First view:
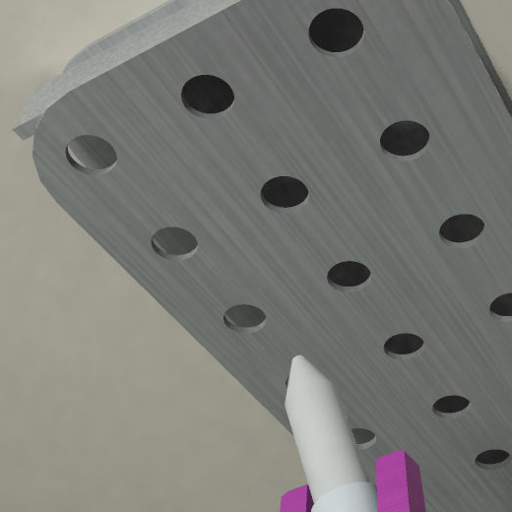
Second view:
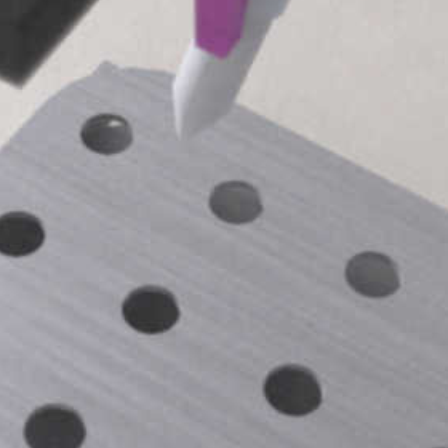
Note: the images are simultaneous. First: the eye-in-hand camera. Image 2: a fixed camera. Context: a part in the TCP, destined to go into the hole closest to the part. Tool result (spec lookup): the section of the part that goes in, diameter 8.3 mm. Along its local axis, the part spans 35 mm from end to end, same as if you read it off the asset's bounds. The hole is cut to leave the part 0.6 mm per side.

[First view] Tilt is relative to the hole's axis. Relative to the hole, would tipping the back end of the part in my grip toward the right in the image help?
No
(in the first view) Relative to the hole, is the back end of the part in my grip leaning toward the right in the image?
Yes
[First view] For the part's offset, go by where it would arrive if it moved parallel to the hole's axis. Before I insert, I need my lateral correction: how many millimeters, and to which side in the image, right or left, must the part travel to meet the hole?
4 mm, left
